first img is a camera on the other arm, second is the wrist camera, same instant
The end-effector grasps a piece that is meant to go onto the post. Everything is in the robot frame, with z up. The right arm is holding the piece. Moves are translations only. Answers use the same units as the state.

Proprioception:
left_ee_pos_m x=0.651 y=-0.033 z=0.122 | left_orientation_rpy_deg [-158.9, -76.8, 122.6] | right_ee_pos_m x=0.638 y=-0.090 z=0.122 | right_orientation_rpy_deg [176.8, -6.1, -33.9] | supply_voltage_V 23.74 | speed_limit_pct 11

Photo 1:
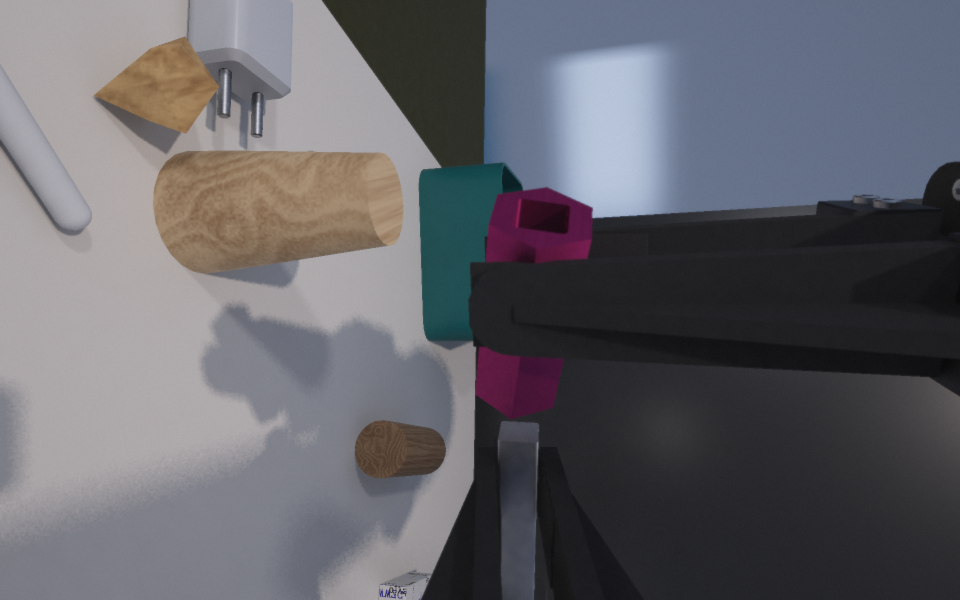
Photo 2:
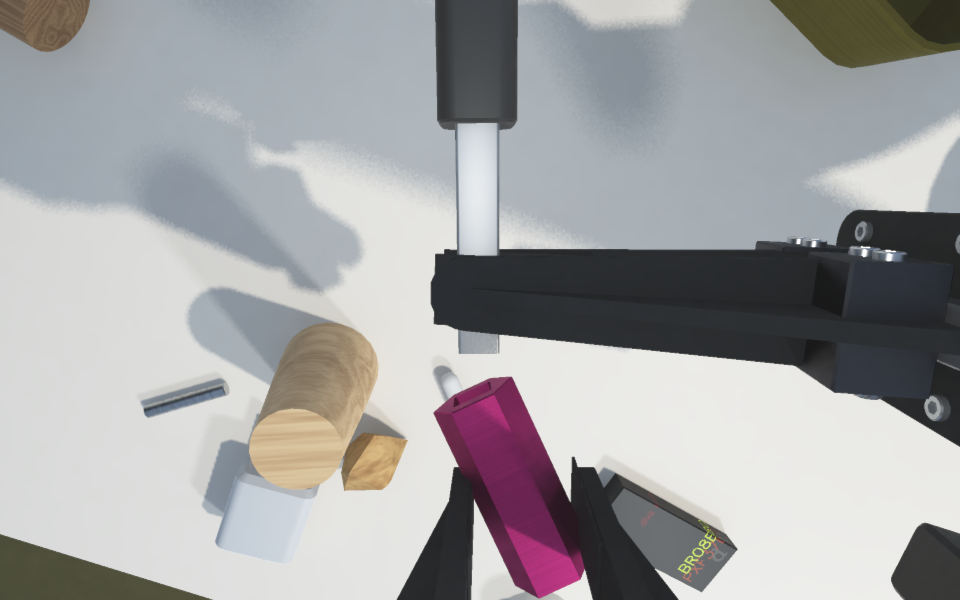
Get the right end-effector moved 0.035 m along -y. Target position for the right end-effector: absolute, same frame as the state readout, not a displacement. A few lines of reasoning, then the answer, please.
Now at x=0.638 y=-0.090 z=0.122
Move by x=0.000 y=-0.035 z=0.000
x: 0.638 + 0.000 = 0.638
y: -0.090 - 0.035 = -0.125
z: 0.122 + 0.000 = 0.122
Final answer: x=0.638 y=-0.125 z=0.122

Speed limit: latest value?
11%
